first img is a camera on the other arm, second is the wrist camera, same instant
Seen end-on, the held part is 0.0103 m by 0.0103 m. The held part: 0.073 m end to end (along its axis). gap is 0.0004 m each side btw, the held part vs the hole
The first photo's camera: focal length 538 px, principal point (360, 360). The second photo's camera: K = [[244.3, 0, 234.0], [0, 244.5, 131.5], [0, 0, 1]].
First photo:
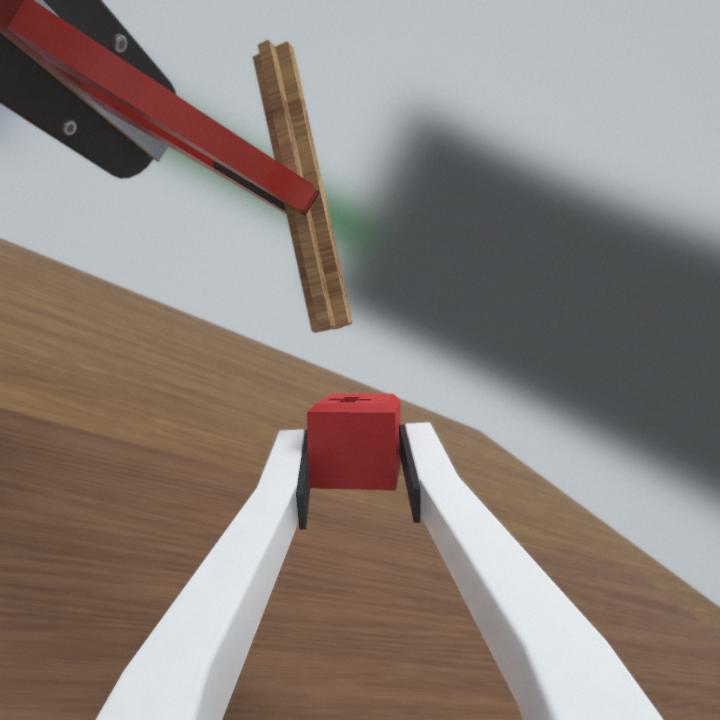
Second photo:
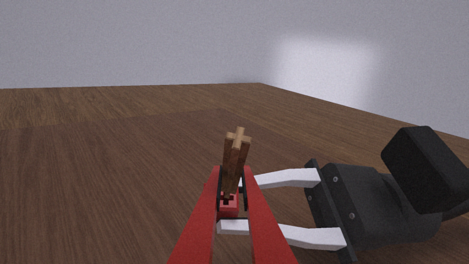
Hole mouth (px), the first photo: (349, 399)
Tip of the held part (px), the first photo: (332, 328)
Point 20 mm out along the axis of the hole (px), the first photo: (348, 322)
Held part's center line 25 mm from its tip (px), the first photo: (312, 233)
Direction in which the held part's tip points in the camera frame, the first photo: [0.21, 0.98, 0.00]
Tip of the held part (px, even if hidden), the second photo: (228, 190)
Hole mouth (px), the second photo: (226, 197)
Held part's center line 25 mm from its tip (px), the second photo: (230, 177)
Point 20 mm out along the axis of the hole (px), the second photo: (228, 183)
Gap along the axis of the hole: 18 mm
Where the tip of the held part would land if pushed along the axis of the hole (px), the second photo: (226, 203)
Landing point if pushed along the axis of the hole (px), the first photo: (333, 399)

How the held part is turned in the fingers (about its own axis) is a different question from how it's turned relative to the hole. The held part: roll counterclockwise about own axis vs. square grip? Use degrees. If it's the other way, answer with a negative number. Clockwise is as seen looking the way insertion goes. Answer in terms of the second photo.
-13

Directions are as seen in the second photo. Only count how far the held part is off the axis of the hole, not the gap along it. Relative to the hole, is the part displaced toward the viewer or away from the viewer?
Toward the viewer

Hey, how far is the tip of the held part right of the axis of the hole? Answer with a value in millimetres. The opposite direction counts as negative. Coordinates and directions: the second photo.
1

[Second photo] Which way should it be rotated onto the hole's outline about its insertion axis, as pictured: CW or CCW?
CCW

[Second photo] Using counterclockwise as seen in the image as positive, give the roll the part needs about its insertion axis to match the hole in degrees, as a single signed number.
12

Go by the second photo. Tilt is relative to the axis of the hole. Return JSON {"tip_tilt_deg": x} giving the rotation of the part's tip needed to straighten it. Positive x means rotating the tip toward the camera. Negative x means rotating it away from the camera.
{"tip_tilt_deg": 12}

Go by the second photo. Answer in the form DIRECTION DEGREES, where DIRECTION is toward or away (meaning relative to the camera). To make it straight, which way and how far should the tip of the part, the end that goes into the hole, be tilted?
toward 12

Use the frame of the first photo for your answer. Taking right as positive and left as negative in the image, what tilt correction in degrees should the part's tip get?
-11°
